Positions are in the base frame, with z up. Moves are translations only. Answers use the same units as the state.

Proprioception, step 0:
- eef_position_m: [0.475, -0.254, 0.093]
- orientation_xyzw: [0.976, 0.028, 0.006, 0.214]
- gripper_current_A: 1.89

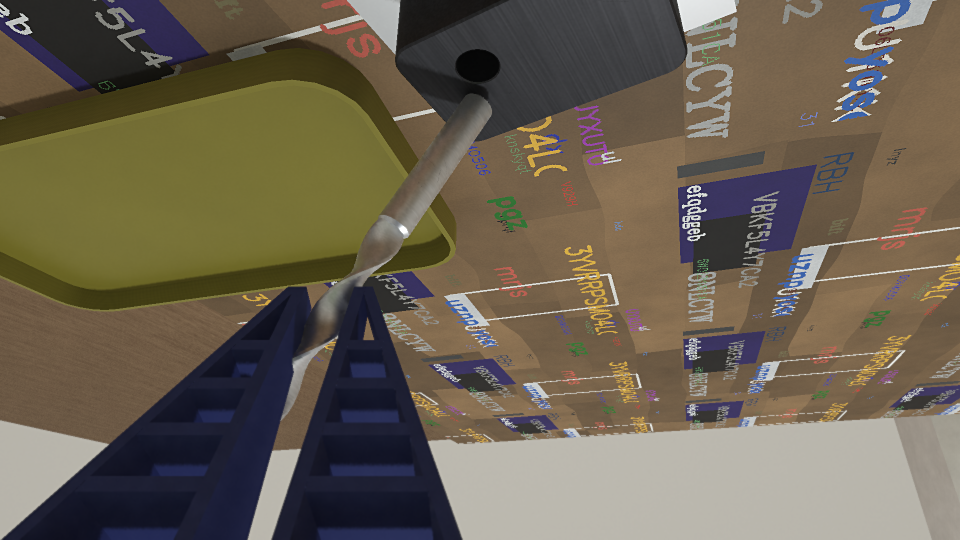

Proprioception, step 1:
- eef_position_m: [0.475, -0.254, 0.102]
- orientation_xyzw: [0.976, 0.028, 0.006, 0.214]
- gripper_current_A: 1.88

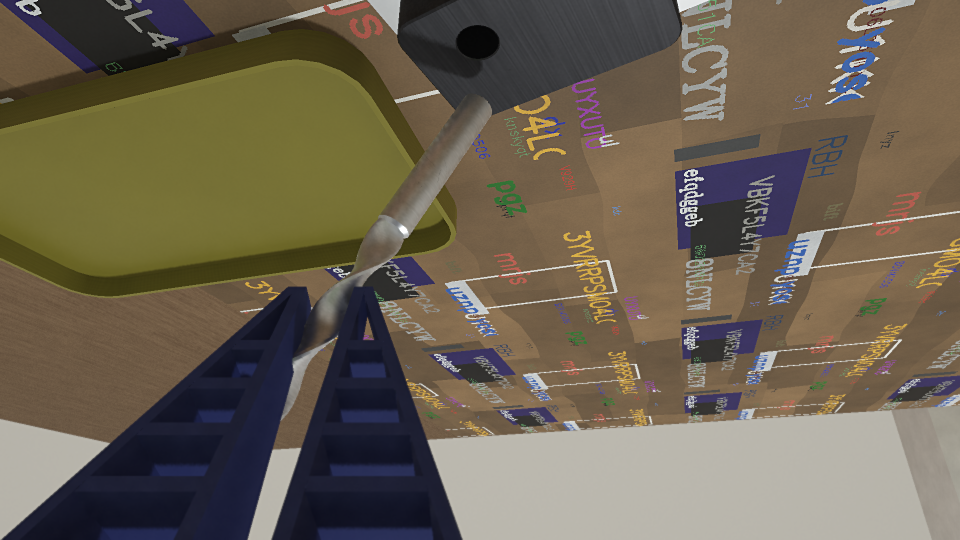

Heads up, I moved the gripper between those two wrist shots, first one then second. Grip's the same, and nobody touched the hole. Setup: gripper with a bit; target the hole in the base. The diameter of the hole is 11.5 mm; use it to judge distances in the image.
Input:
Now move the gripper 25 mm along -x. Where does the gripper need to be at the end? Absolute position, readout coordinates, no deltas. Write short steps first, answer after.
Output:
Now at [0.475, -0.254, 0.102]
Move by [-0.025, 0.000, 0.000]
x: 0.475 - 0.025 = 0.450
y: -0.254 + 0.000 = -0.254
z: 0.102 + 0.000 = 0.102
Answer: [0.450, -0.254, 0.102]
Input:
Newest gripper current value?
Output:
1.88 A
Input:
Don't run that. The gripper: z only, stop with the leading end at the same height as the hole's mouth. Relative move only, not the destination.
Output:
[0.000, 0.000, -0.011]
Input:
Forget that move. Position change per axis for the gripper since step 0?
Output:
[0.000, 0.000, 0.009]
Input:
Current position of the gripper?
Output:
[0.475, -0.254, 0.102]
